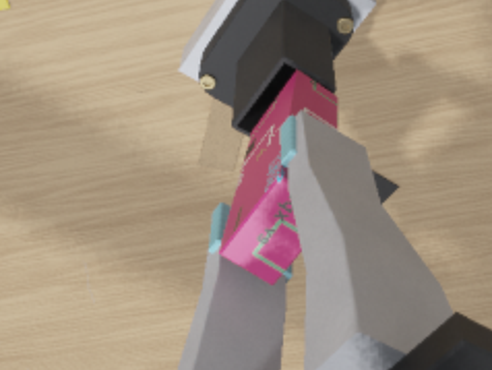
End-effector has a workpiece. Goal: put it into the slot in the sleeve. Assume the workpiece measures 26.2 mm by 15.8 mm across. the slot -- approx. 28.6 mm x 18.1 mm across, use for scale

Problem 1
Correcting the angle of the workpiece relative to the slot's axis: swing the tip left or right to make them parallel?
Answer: Left
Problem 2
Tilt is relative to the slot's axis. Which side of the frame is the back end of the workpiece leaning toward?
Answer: Left
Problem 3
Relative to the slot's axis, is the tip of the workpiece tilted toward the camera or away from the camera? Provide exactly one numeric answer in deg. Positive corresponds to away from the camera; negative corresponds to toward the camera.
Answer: +10.4
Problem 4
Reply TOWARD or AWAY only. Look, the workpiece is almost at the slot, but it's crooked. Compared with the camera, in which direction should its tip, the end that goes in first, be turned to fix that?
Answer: TOWARD
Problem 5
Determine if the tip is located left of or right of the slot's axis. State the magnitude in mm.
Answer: Right, 3.6 mm
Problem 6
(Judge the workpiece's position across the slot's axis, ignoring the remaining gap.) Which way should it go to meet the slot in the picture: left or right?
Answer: Left
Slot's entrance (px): (283, 108)
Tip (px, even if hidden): (294, 114)
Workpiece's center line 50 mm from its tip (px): (283, 185)
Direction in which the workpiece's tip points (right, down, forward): [0.06, -0.45, 0.89]
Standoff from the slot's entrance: 3.6 mm
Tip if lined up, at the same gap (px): (283, 114)
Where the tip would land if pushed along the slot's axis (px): (294, 108)
